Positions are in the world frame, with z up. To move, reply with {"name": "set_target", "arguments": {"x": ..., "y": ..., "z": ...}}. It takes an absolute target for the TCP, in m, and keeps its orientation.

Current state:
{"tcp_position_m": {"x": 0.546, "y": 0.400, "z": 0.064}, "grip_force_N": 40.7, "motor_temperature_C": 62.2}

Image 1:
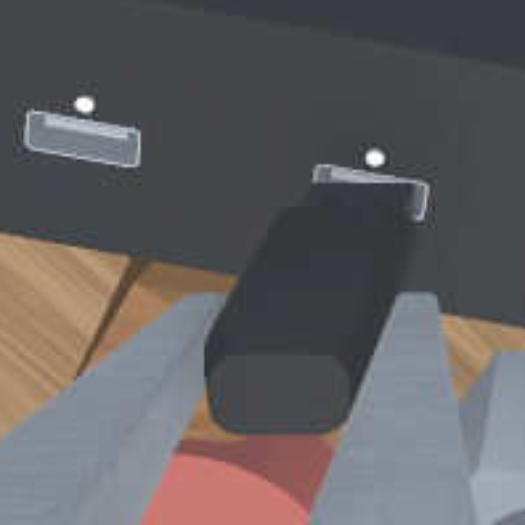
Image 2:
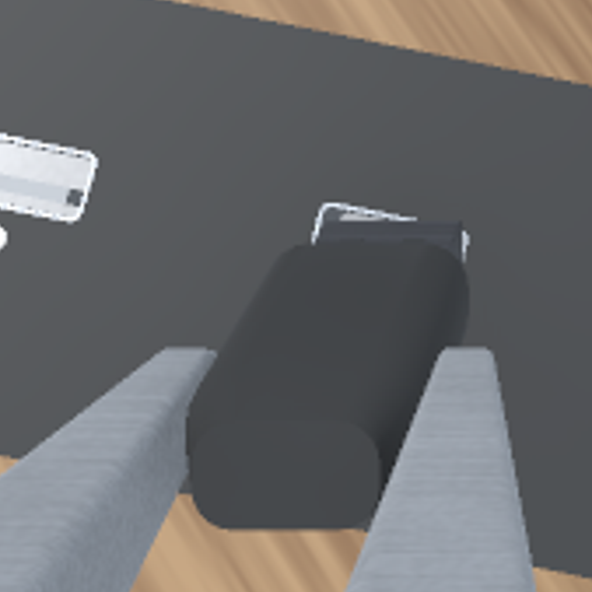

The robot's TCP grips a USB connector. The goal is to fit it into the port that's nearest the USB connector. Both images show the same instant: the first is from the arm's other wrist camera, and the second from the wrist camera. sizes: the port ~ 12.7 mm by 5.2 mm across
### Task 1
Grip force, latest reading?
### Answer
40.7 N
